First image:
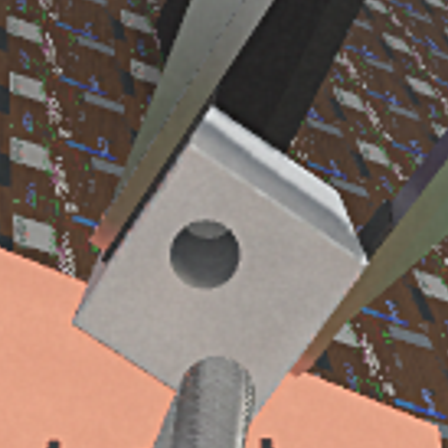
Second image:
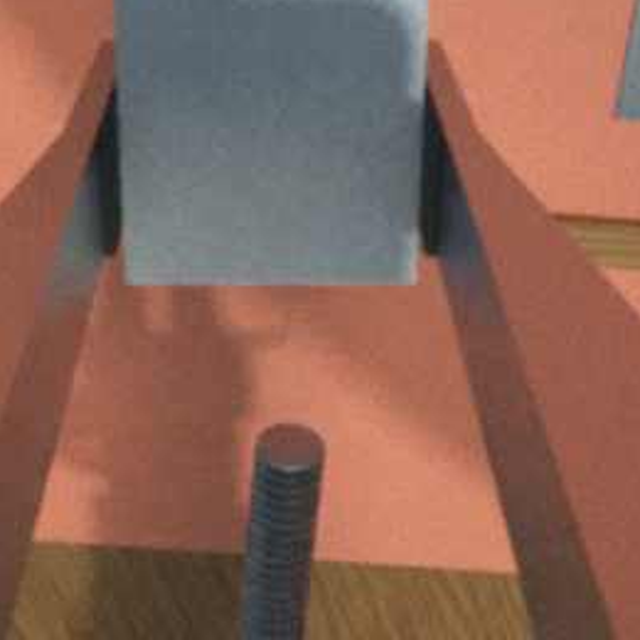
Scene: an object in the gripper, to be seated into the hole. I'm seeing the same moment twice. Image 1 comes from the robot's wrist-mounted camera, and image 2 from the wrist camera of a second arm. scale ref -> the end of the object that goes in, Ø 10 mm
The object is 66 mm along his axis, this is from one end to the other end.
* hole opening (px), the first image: (205, 254)
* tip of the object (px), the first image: (217, 392)
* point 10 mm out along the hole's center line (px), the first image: (203, 269)
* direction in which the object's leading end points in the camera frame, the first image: [0.15, -0.30, 0.94]
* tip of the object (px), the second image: (290, 443)
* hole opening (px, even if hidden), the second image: (229, 237)
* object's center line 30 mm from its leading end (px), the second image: (272, 620)
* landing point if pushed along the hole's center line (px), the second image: (292, 211)
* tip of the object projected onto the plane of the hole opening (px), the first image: (219, 324)
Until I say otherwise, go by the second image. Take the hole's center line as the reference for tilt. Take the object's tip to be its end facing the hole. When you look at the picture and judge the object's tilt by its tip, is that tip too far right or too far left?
The tip is too far right.
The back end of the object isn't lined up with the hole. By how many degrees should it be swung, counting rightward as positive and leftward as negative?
+5°
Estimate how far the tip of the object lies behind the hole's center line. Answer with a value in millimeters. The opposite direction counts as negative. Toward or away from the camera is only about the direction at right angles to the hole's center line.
+7.5
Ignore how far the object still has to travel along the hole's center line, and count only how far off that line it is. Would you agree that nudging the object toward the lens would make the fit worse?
No
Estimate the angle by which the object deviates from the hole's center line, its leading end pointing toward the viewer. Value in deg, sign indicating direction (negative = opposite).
0
